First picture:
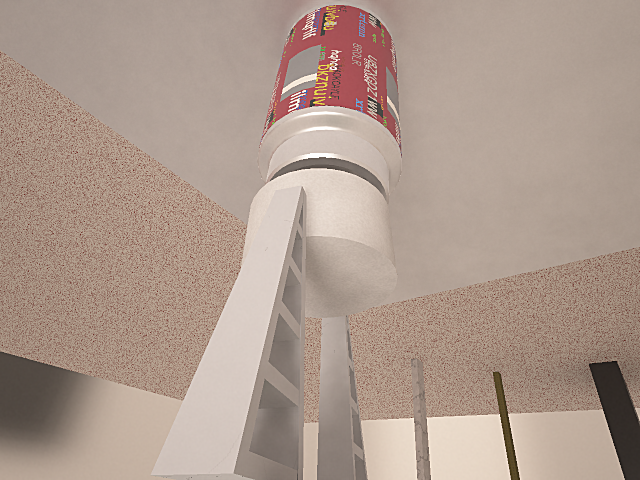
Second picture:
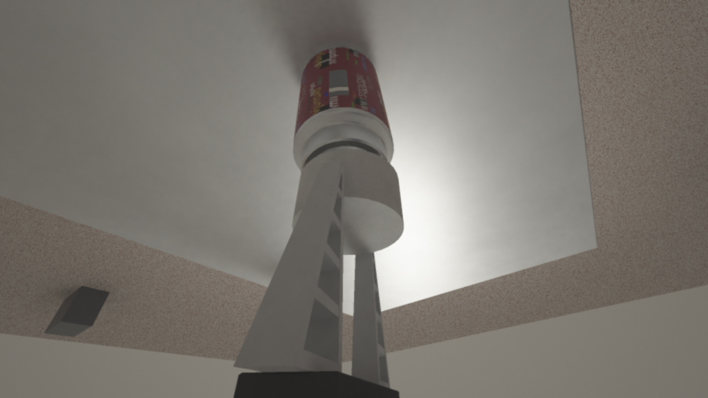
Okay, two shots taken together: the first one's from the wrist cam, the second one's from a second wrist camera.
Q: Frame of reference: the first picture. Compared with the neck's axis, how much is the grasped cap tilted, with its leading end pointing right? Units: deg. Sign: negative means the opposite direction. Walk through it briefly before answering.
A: Leading end at x=319, y=219
20 mm back along its center line: x=318, y=261
If it were straight, that would be at x=315, y=262
The difference has a component of 3.7 px right
At about 2.7 px/mm, that's 3.7 / 2.7 = 1.4 mm
Its tail end leans asin(1.4 / 20) = 4° that way, so its leading end points left
Answer: -4
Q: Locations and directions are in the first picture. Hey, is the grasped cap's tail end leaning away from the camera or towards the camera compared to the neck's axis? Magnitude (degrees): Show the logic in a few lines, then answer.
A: Leading end at x=319, y=219
20 mm back along its center line: x=318, y=261
If it were straight, that would be at x=315, y=262
The difference has a component of 1.4 px towards the camera
At about 1.39 px/mm, that's 1.4 / 1.39 = 1.0 mm
Its tail end leans asin(1.0 / 20) = 3° that way, so its leading end points away from the camera
Answer: towards, 3 deg
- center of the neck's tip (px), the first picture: x=326, y=201
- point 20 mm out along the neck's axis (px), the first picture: x=322, y=241
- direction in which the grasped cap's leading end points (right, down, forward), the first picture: [0.01, -0.80, 0.60]
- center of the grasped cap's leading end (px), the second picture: x=349, y=185
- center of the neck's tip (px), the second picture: x=345, y=174
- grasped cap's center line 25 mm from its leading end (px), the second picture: x=348, y=222
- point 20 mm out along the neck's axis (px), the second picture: x=346, y=200
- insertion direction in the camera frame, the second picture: [-0.06, -0.77, 0.64]
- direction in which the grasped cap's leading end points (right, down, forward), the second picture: [0.01, -0.80, 0.60]
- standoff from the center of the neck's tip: 9.1 mm
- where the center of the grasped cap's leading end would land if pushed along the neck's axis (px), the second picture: x=348, y=173
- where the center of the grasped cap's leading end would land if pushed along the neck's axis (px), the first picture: x=321, y=202
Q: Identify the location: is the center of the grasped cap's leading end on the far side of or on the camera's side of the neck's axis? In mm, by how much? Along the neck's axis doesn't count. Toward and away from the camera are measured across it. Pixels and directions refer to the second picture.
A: camera's side, 0.5 mm
